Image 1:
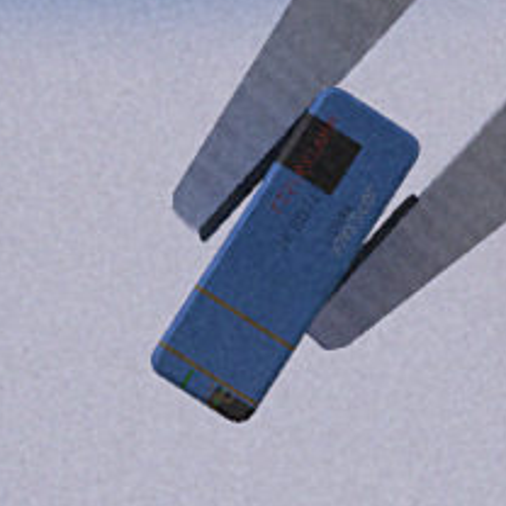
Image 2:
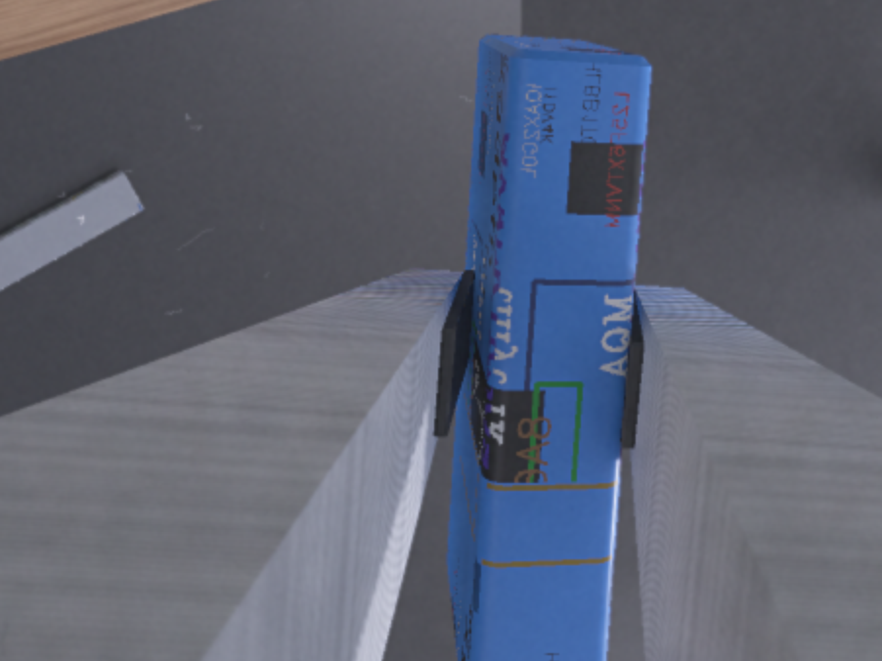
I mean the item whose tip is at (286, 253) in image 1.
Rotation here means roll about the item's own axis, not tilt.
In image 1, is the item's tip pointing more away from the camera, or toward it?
Toward

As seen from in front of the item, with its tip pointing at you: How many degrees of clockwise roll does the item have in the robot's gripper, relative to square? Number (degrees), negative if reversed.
-9

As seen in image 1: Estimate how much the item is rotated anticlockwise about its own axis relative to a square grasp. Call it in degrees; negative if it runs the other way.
9
